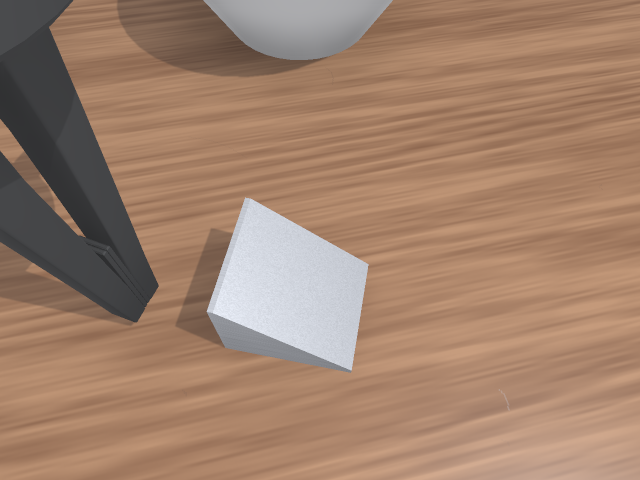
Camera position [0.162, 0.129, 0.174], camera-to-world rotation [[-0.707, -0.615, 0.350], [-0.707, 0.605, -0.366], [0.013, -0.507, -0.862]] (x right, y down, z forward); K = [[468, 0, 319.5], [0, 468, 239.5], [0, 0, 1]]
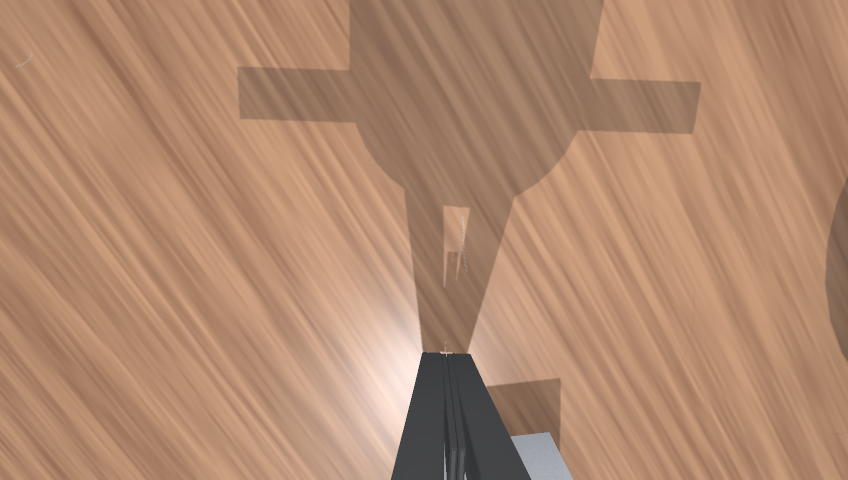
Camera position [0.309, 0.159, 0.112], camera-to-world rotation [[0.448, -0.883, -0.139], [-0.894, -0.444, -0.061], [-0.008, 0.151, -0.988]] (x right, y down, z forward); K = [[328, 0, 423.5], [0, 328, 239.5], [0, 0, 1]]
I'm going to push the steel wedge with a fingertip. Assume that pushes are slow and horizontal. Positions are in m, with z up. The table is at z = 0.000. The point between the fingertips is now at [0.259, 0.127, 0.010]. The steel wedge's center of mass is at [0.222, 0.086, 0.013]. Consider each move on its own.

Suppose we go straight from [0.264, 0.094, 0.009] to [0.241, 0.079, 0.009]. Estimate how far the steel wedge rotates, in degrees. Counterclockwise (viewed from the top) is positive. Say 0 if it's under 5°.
-15

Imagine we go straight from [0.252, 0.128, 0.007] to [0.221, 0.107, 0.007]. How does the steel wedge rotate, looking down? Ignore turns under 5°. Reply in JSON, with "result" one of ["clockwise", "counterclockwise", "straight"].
{"result": "counterclockwise"}
